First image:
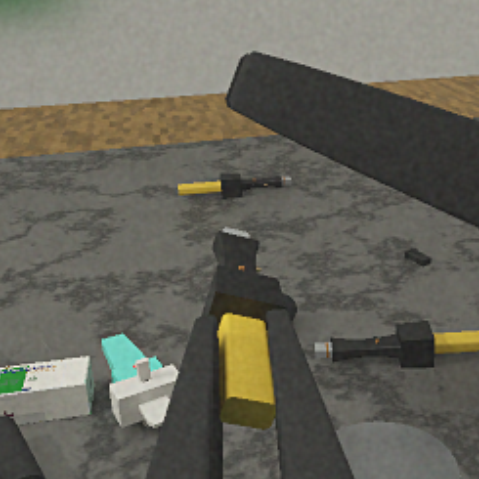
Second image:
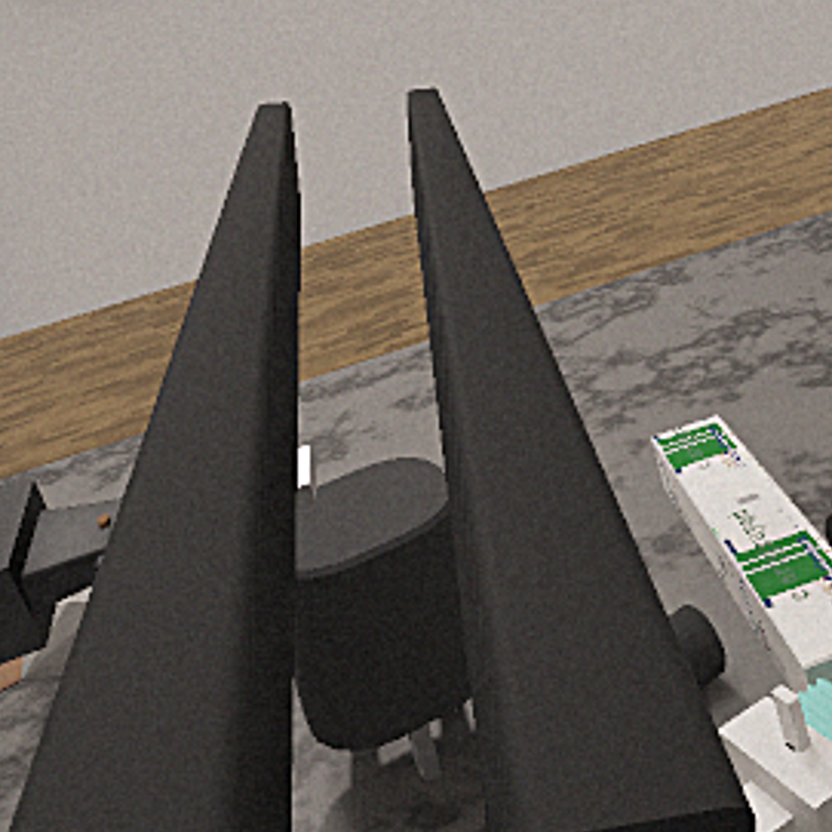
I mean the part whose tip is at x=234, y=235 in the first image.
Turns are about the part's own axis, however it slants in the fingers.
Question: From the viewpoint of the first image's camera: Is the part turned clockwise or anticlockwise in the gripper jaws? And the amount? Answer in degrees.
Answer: 20 deg clockwise

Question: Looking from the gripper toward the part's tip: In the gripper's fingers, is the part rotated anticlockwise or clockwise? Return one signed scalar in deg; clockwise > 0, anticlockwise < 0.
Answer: 20

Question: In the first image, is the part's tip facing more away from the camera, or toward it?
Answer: Away

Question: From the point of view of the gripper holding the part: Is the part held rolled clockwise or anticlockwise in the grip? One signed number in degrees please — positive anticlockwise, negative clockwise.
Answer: -20

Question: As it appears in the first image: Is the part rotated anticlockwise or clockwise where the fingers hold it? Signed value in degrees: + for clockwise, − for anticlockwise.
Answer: 20
